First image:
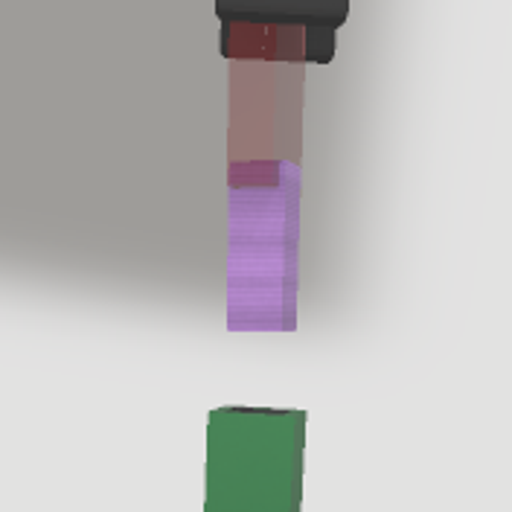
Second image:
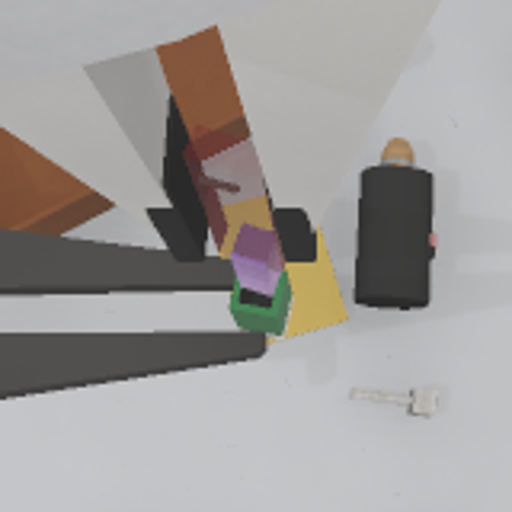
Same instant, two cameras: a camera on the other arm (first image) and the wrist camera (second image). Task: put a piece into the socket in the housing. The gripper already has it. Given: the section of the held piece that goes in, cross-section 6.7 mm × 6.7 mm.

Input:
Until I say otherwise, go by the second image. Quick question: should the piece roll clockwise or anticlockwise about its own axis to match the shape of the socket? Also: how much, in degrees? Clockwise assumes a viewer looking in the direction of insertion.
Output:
anticlockwise, 6.6°

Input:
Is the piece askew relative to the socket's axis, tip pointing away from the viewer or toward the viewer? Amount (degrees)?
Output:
toward, 1.1°

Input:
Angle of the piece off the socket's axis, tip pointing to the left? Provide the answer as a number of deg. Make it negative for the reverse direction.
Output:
0.9

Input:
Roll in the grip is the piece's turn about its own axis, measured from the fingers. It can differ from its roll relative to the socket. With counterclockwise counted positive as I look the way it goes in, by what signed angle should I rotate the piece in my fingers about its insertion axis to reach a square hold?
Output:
17.2°
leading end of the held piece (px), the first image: (261, 331)
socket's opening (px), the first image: (258, 410)
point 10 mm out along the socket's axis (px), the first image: (262, 326)
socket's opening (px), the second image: (258, 289)
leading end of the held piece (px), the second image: (262, 276)
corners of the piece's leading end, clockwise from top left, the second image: (252, 256), (283, 266), (272, 297), (240, 287)
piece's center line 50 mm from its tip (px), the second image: (235, 176)
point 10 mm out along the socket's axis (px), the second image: (253, 275)
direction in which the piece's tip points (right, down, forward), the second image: [-0.01, 0.29, 0.96]
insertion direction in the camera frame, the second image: [0.00, 0.27, 0.96]
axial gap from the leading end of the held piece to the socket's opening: 9 mm
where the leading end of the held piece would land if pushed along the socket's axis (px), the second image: (266, 289)
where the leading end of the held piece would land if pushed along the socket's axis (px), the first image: (258, 409)
